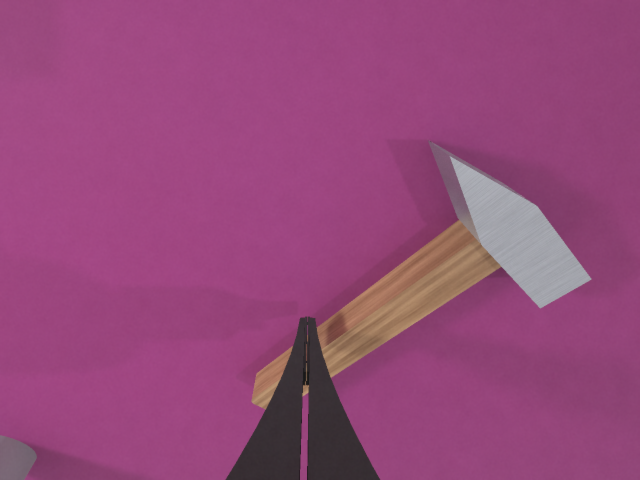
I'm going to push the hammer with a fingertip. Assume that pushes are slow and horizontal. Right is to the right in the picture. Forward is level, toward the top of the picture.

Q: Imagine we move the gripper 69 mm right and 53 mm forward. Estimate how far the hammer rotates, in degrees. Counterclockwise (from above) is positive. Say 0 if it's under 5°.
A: 0

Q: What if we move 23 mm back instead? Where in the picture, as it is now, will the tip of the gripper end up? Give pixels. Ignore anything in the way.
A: (308, 353)

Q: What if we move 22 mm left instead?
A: (261, 323)
